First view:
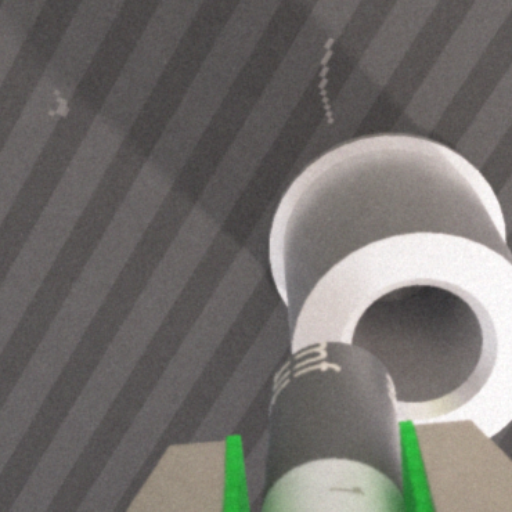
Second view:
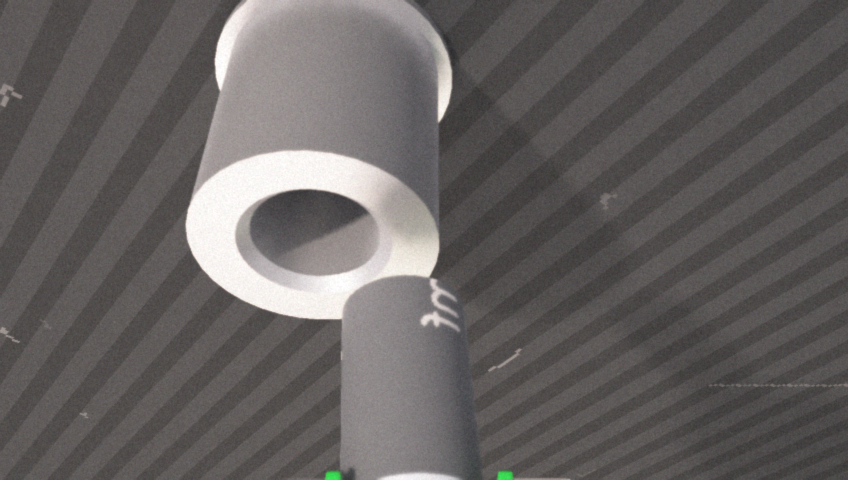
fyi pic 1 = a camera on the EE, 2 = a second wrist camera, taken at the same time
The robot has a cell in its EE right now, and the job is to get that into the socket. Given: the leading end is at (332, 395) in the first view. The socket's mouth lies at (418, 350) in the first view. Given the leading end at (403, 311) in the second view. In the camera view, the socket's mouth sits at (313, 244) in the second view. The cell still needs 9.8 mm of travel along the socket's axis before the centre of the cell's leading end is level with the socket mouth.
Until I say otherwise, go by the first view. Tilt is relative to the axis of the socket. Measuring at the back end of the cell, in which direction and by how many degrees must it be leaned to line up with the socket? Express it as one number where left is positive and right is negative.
-4°
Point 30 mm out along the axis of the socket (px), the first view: (462, 492)
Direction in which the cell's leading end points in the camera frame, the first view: [0.05, -0.34, 0.94]
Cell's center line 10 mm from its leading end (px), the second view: (406, 384)
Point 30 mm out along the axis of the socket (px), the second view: (285, 467)
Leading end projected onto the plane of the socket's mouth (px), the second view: (405, 248)
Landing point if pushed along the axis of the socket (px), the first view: (326, 355)
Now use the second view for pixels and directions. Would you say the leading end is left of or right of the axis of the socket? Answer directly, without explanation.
Right
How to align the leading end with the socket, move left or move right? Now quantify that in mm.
11.3 mm left
